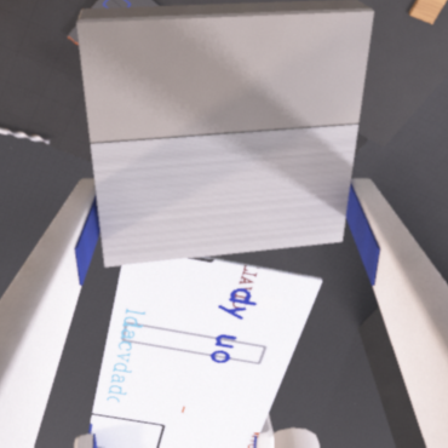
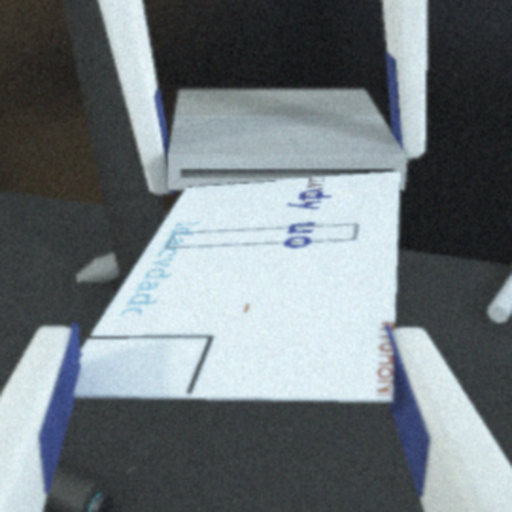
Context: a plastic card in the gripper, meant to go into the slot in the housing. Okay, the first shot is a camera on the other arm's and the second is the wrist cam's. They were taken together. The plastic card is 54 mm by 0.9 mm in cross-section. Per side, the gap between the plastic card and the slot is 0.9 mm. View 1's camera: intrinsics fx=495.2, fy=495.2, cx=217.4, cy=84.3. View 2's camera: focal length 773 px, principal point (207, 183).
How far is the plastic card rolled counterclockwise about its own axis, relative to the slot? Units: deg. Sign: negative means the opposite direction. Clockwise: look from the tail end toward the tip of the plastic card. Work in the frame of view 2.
9
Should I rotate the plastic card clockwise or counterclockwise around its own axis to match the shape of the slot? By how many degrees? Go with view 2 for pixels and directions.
clockwise, 9 degrees
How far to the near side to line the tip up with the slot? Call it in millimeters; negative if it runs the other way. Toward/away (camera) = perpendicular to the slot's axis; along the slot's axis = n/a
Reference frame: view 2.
-0.5
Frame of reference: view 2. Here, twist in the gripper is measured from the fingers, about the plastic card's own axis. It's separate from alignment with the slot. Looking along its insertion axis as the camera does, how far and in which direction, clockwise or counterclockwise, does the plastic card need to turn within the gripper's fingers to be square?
It needs to turn 10° clockwise in the fingers.
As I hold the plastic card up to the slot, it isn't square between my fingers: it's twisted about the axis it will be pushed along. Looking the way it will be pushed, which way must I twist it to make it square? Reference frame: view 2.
Clockwise
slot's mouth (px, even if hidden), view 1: (224, 242)
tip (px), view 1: (225, 261)
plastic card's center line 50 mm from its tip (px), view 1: (188, 384)
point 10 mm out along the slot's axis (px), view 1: (224, 270)
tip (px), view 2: (289, 180)
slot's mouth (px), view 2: (286, 173)
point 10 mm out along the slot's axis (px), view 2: (289, 188)
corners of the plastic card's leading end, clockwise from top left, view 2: (193, 185), (393, 172), (393, 175), (193, 188)
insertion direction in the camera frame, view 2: [0.01, -0.39, 0.92]
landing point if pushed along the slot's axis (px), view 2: (287, 171)
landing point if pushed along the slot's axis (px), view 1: (226, 243)
